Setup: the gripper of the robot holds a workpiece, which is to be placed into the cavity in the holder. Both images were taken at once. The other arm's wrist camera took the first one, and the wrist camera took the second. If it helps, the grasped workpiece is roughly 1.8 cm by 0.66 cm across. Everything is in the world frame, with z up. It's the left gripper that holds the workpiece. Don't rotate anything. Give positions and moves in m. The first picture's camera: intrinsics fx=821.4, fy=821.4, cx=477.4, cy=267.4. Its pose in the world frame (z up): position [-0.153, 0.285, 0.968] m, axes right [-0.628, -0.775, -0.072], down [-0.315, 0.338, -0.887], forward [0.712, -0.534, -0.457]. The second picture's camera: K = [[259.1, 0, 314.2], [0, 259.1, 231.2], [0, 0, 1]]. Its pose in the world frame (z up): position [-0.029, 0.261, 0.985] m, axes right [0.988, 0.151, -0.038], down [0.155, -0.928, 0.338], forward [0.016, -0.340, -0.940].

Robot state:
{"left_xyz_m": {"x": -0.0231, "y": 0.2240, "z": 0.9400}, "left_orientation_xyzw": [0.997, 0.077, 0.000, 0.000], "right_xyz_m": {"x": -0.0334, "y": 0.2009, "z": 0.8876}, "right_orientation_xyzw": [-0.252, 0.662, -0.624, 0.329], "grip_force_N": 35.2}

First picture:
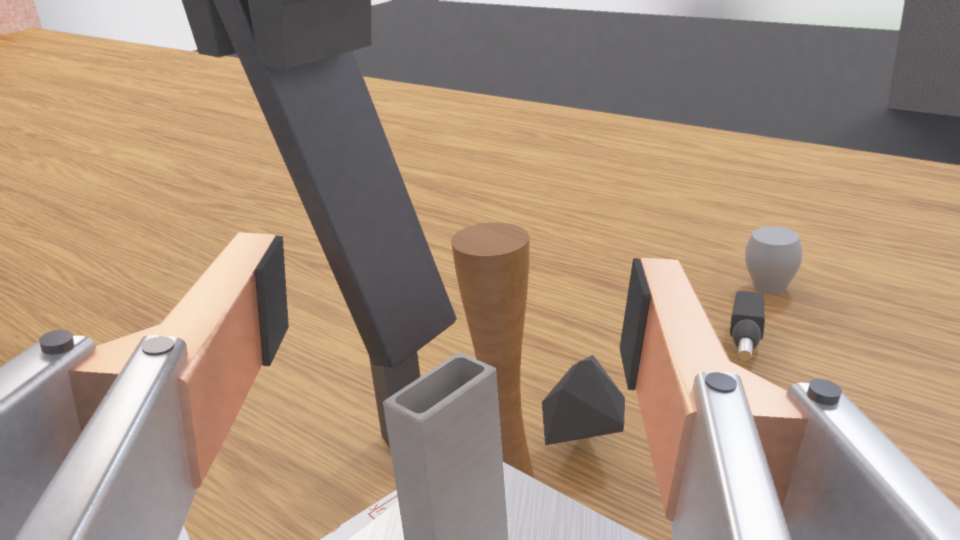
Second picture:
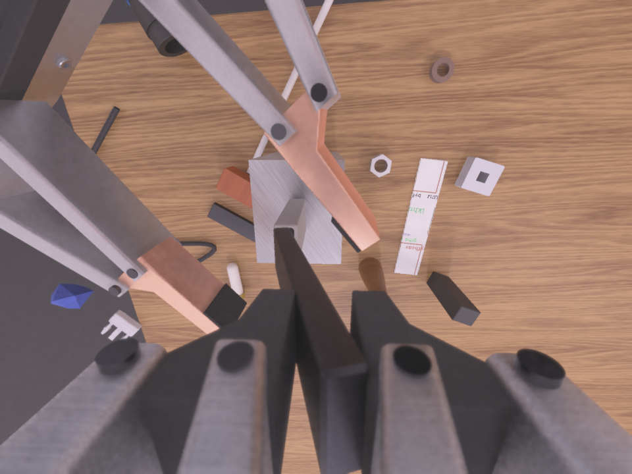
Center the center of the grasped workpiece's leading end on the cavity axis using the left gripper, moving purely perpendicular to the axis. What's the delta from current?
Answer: {"x": 0.0007, "y": -0.0047, "z": 0.0000}
